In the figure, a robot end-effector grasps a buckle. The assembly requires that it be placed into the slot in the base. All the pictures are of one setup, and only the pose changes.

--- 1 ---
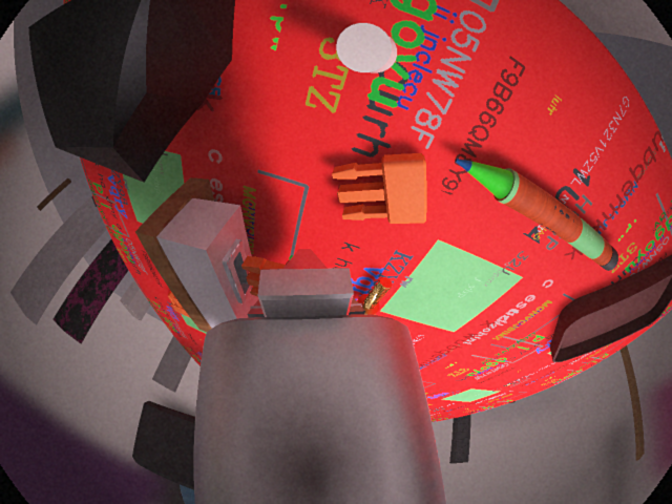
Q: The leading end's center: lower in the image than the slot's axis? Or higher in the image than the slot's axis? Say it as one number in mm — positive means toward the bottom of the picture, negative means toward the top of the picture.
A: 0.0

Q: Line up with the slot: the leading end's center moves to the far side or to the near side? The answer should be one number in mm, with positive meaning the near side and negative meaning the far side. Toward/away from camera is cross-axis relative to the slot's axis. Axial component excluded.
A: 0.0
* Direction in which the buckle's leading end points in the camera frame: [-0.98, -0.20, 0.08]

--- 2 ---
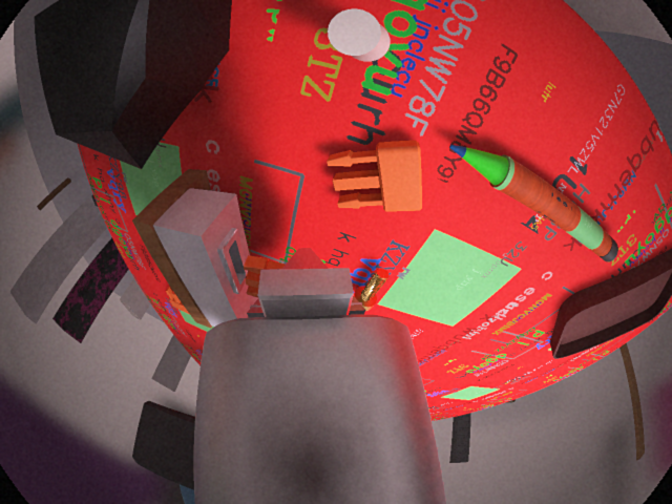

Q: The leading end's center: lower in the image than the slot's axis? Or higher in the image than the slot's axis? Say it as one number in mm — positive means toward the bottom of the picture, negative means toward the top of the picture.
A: 4.6

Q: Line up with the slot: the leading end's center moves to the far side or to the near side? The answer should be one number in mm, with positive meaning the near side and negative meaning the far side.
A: -3.4
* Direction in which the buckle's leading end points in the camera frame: [-0.97, -0.22, -0.10]

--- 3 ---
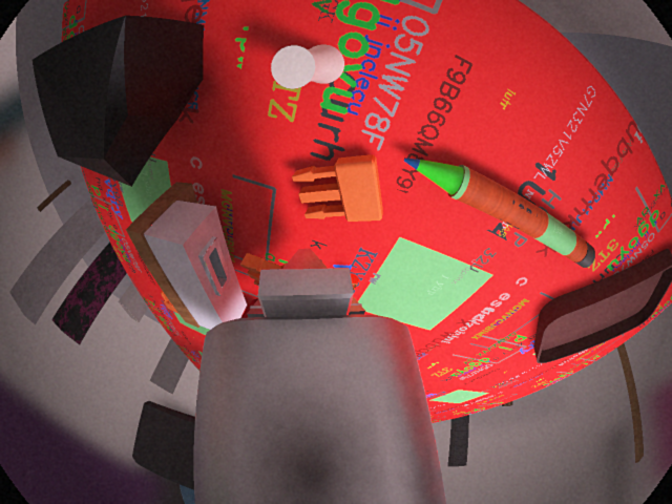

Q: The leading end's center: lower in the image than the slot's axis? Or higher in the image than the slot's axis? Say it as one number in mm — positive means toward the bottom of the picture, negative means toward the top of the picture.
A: -3.8

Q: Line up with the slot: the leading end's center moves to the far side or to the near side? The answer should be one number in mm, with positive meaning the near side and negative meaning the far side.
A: -5.2
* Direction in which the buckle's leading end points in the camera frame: [-0.94, -0.30, 0.19]

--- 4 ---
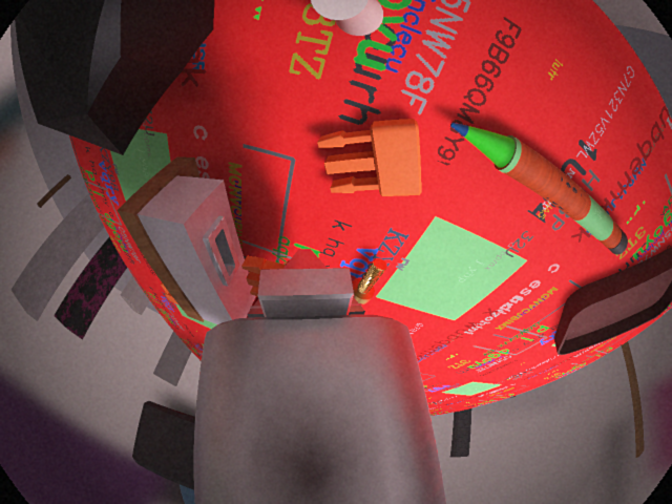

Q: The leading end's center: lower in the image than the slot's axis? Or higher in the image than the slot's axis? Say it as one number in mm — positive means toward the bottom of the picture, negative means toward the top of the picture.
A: 7.5

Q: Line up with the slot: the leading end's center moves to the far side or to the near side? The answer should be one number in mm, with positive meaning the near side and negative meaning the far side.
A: 9.9
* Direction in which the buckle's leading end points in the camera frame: [-0.98, -0.20, 0.08]

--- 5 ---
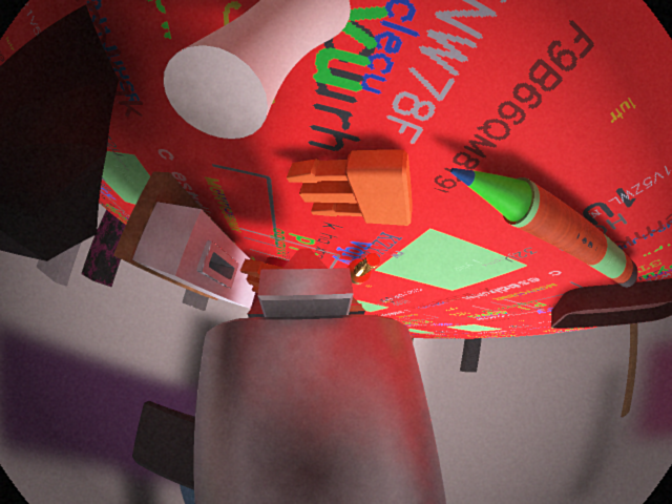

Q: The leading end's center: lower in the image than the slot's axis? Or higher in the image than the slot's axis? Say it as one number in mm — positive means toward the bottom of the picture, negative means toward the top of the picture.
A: 0.9

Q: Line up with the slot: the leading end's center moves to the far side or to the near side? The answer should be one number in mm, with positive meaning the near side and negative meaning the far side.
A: 2.8
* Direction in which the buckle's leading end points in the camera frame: [-0.98, -0.20, 0.08]

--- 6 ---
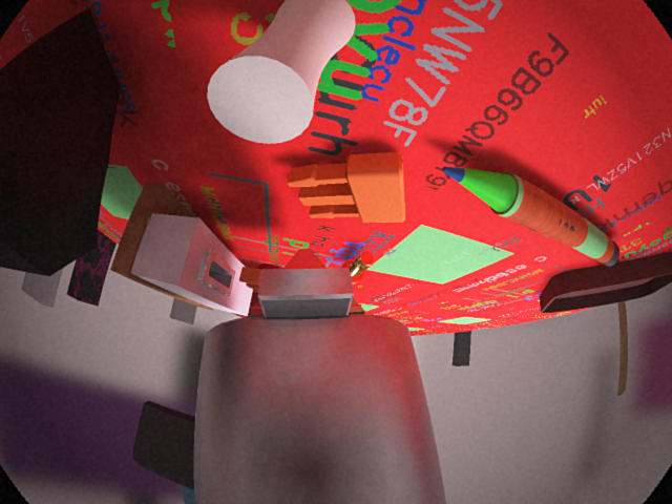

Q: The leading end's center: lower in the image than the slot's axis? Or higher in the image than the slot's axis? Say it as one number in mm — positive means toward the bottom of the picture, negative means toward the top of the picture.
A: -0.1

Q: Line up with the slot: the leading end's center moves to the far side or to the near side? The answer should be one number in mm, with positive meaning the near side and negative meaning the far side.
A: 0.0
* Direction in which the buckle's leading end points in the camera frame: [-0.99, -0.14, 0.02]
